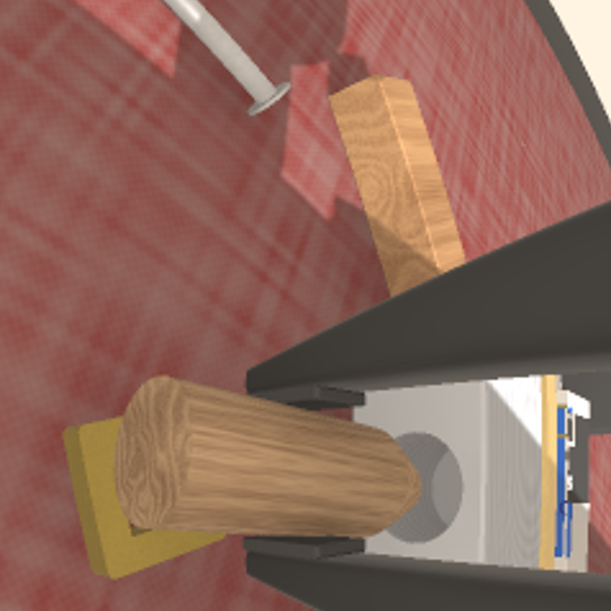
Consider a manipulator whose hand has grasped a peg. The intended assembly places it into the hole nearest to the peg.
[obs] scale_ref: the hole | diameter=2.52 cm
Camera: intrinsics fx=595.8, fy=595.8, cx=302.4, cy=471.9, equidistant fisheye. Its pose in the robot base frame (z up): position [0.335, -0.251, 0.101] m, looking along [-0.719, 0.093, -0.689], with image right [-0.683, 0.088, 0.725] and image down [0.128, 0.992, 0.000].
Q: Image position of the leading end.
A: [400, 487]
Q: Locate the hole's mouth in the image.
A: [414, 487]
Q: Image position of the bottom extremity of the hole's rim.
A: [412, 543]
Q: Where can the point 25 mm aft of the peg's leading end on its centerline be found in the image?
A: [320, 476]
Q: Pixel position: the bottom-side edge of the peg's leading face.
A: [399, 512]
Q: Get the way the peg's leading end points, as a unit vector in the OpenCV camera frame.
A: [0.70, 0.10, 0.70]
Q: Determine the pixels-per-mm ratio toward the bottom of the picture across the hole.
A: 4.4
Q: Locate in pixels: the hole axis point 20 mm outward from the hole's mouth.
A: [359, 487]
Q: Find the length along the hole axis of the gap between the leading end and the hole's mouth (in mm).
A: 8
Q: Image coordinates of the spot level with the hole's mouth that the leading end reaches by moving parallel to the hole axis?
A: [420, 487]
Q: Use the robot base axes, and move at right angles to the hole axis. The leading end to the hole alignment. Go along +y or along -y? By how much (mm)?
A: 0 mm
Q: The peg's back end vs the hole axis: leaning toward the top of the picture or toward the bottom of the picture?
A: up
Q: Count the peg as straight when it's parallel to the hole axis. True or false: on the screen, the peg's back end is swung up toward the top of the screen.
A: True
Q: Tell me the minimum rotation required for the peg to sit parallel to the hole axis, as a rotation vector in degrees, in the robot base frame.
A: [0, -1, 4]
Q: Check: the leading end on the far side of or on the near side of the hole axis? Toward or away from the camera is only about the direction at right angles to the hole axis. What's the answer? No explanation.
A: near side
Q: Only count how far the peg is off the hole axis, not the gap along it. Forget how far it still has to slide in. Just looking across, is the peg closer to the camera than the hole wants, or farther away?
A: closer
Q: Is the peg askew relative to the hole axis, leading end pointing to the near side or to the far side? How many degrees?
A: 1° to the near side
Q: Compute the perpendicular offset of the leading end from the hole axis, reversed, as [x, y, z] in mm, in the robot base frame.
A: [0.0, 0.0, -1.7]
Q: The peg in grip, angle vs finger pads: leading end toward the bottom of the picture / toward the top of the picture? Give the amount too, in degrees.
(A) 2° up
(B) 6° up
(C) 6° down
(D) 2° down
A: C
